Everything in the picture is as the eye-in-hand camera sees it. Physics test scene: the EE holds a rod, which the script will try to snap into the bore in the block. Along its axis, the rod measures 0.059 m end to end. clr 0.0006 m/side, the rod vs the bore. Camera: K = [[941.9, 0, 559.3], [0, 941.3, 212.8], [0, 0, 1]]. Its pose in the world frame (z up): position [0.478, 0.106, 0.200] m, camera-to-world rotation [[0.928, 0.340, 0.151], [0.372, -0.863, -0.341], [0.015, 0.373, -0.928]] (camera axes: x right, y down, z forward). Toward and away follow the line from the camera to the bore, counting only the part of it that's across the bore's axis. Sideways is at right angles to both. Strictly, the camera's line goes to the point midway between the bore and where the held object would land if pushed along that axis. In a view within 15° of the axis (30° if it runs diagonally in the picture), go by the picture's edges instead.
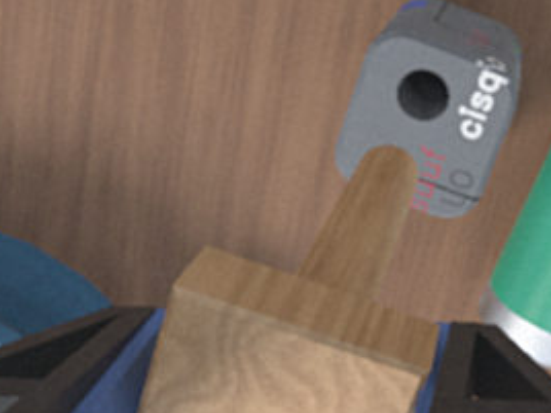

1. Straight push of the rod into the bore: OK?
No. Move the rod 1 mm to the far side. Then push it straight in.

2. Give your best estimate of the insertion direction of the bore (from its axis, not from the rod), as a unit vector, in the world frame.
[0.00, 0.00, -1.00]

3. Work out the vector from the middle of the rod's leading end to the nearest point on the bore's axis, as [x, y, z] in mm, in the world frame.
[-0.3, -0.5, 0.0]

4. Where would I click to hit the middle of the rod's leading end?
(388, 173)

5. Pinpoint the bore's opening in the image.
(423, 95)

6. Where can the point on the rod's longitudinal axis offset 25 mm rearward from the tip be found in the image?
(353, 250)

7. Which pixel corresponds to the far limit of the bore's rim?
(412, 118)

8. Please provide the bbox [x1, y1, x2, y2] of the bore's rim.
[396, 69, 449, 121]

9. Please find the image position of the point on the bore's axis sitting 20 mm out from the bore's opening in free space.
(407, 128)

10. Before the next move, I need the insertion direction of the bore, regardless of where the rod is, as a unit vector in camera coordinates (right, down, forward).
[-0.01, -0.37, 0.93]

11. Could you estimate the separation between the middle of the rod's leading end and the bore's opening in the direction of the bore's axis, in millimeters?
42 mm

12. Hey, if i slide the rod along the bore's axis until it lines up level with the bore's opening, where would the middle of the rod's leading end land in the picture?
(425, 93)

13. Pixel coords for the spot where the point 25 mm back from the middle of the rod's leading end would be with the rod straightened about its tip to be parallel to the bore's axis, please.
(353, 250)
